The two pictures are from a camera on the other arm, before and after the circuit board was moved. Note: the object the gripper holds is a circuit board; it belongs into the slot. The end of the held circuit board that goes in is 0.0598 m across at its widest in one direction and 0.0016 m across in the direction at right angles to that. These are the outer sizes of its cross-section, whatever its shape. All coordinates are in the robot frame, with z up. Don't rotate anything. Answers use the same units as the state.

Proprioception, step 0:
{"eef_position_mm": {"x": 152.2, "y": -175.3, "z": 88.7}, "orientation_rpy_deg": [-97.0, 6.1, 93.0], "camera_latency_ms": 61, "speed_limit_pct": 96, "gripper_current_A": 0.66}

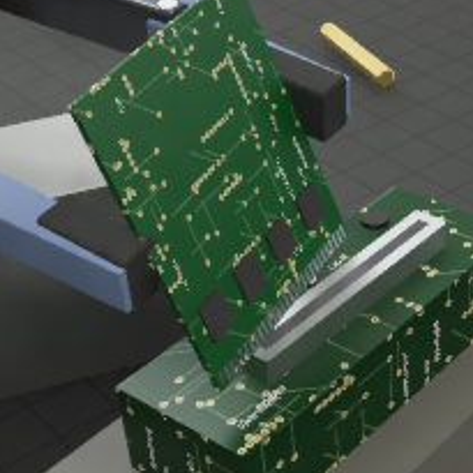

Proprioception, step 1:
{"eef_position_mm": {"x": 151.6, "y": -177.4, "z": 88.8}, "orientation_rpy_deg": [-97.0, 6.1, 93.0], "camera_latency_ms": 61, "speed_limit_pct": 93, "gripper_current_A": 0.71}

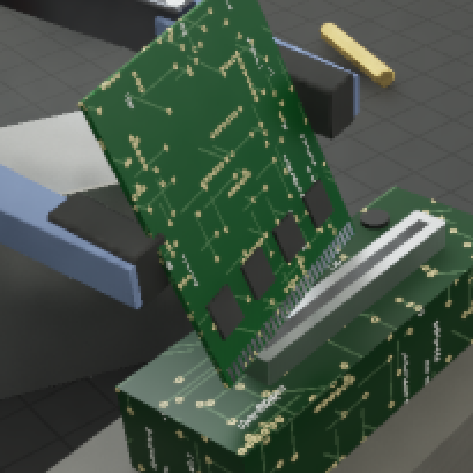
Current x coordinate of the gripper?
151.6
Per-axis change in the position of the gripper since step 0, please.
{"x": -0.6, "y": -2.1, "z": 0.1}
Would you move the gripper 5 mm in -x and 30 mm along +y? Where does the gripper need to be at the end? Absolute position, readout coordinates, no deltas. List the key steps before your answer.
Now at {"x": 151.6, "y": -177.4, "z": 88.8}
Move by {"x": -5.0, "y": 30.0, "z": 0.0}
x: 151.6 - 5.0 = 146.6
y: -177.4 + 30.0 = -147.4
z: 88.8 + 0.0 = 88.8
Answer: {"x": 146.6, "y": -147.4, "z": 88.8}
